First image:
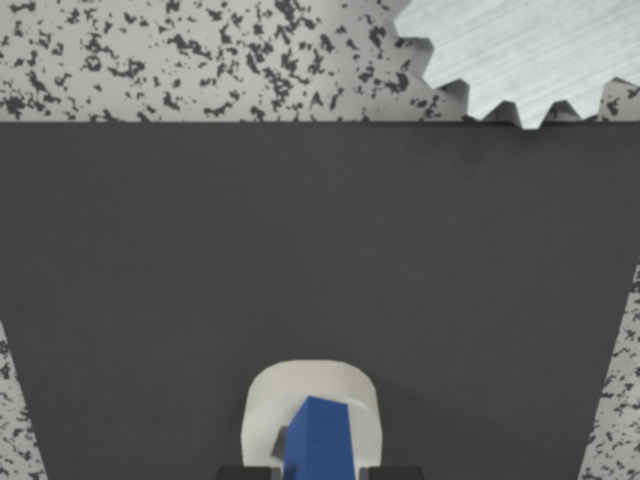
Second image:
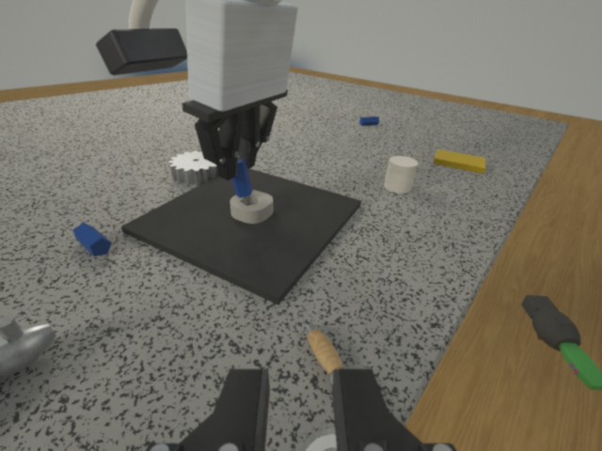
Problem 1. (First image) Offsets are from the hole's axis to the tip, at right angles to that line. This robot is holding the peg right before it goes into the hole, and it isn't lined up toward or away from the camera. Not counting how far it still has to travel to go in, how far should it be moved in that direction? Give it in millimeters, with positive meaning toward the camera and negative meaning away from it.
-9.0 mm
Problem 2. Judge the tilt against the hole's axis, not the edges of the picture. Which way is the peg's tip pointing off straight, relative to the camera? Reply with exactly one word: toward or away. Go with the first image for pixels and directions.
away
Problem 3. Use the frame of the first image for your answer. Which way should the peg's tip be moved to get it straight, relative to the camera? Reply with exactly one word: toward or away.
toward
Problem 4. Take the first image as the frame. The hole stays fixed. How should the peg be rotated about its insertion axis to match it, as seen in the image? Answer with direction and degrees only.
counterclockwise 13 degrees
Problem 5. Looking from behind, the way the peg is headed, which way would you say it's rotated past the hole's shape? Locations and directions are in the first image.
Clockwise.
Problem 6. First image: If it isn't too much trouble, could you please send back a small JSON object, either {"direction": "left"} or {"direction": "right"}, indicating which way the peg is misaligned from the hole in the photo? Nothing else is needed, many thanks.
{"direction": "right"}
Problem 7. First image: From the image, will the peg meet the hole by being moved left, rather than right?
Yes
